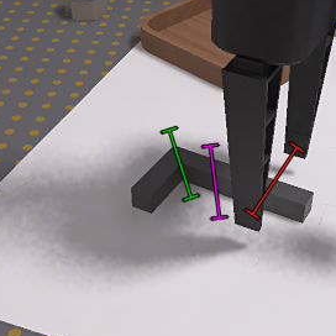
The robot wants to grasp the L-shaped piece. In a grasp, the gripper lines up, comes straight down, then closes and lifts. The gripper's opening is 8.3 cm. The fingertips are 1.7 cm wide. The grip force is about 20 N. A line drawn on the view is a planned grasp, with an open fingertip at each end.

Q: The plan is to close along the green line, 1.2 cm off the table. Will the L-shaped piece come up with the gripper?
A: Yes.
